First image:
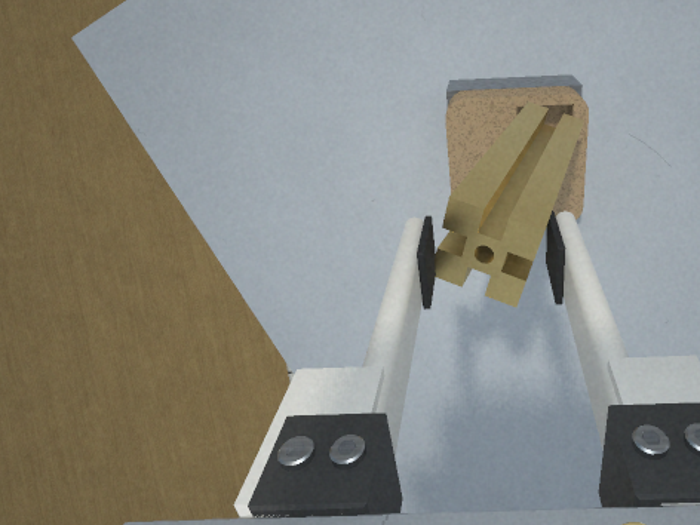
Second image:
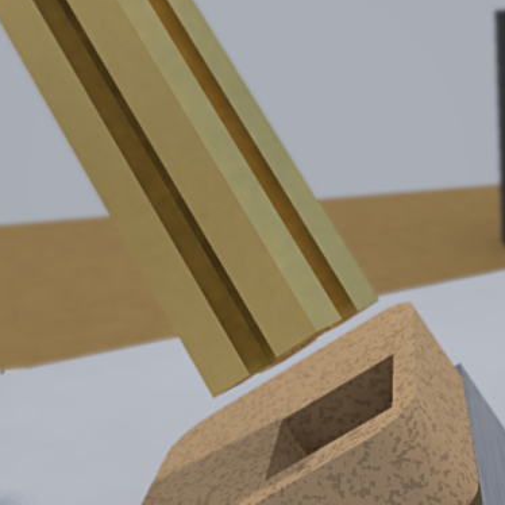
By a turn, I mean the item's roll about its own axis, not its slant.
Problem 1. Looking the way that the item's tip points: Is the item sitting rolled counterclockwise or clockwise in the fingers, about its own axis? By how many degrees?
clockwise, 17°

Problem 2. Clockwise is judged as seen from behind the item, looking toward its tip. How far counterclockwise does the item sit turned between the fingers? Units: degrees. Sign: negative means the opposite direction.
-17

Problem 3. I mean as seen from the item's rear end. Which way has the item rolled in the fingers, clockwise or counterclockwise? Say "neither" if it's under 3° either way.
clockwise
